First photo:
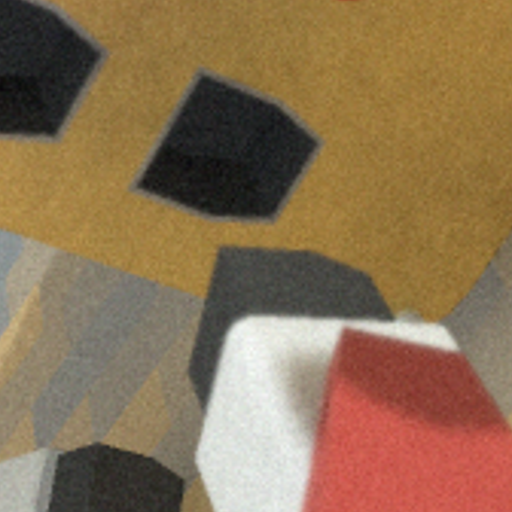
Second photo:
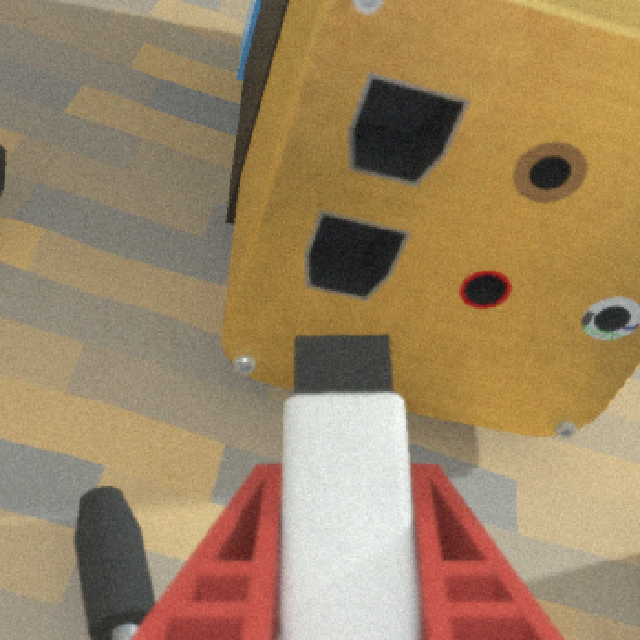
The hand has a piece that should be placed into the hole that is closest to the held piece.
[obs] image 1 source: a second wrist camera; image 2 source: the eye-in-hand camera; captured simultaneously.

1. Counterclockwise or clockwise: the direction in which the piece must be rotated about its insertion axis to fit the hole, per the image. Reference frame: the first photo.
clockwise
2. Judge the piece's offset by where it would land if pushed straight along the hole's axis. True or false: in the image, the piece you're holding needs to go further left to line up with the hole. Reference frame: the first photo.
False
